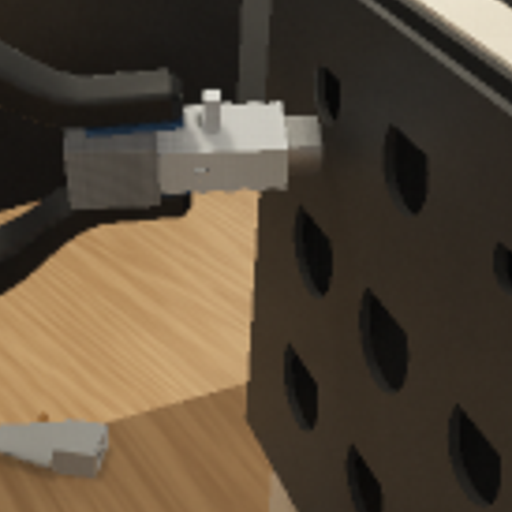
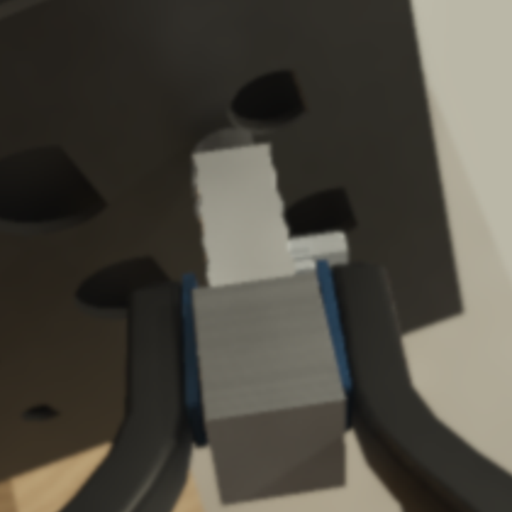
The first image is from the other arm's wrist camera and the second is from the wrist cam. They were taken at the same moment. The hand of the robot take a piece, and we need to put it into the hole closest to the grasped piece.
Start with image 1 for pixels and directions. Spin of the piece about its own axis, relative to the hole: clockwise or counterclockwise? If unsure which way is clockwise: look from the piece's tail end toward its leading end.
Clockwise

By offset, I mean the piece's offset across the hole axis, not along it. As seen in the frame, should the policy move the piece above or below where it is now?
Above

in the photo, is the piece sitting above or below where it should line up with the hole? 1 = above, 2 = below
2

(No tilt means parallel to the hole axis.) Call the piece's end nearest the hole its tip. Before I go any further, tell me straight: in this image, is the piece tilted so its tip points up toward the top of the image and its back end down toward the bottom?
No

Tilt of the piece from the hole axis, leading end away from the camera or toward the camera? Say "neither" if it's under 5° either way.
Toward

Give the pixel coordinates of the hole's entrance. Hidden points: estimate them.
(326,91)

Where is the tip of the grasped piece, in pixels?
(319,143)

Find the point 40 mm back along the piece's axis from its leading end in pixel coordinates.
(107,152)

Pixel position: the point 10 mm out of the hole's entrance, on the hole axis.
(277,95)

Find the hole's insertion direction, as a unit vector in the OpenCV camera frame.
[0.95, -0.13, 0.29]

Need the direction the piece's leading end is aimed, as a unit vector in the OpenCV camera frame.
[1.00, -0.05, 0.04]

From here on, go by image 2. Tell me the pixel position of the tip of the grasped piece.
(230,158)

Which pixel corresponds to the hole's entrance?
(274,103)

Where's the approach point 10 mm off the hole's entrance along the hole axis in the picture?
(295,161)

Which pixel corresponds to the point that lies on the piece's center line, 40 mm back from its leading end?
(269,396)

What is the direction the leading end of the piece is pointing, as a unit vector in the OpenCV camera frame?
[-0.13, -0.67, 0.73]

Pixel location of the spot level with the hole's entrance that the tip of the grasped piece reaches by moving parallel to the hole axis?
(225,143)

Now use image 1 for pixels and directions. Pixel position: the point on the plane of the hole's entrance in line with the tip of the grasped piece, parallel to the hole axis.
(332,142)

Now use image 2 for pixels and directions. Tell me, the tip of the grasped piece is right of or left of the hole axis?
Left

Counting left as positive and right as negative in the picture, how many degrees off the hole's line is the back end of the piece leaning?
5°
